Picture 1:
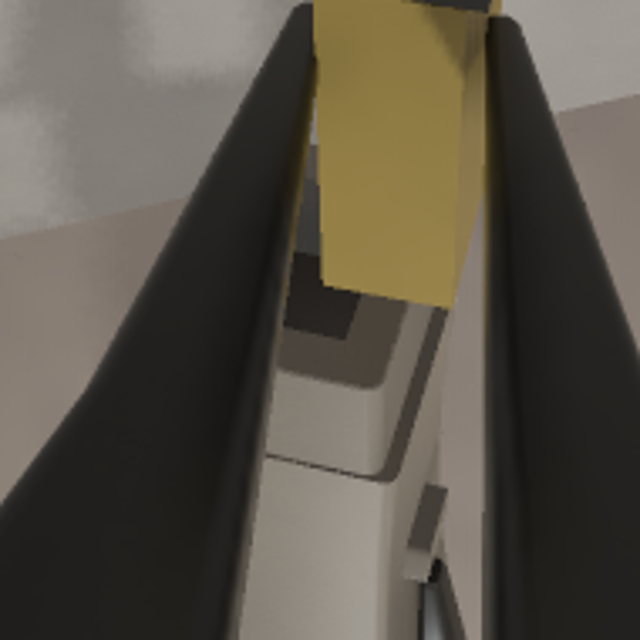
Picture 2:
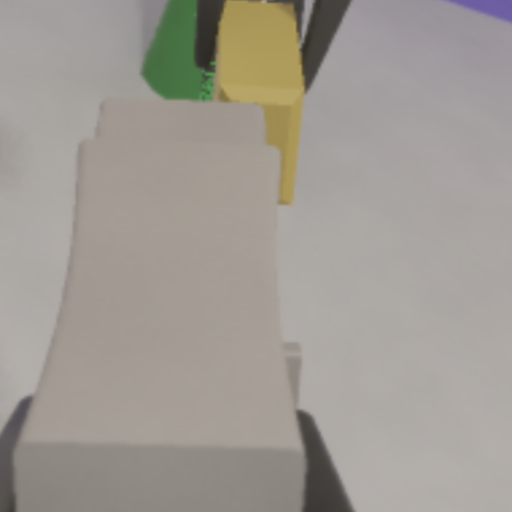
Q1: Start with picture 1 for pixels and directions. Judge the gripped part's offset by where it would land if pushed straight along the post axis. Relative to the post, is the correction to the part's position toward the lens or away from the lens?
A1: Toward the lens

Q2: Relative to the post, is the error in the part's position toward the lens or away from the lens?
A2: Away from the lens

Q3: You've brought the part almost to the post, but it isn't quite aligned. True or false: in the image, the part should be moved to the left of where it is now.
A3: False
